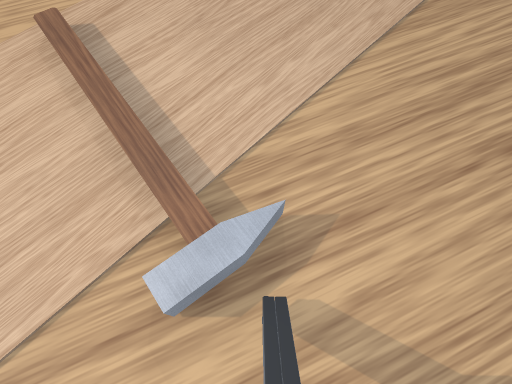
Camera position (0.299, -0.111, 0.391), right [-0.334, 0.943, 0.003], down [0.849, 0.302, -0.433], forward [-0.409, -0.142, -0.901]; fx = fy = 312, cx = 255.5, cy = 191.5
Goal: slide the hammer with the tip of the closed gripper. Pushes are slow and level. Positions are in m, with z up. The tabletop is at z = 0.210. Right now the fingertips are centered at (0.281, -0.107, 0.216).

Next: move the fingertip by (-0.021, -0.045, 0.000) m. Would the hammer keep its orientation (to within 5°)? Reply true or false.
true
